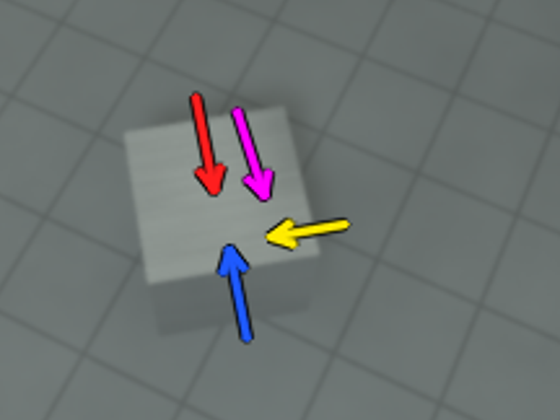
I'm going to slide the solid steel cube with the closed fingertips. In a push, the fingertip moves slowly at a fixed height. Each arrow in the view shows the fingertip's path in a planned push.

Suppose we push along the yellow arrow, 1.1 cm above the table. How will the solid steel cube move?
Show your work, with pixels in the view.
The push goes from (345, 224) to (271, 237).
In the view, it goes mostly left.
The center of mass is at (219, 225). Projected to the push's height, it's at (220, 242).
The push's line passes through the center of mass.
Pushing left, through the center of mass, slides it with almost no turn.
Answer: It slides along with almost no turn.
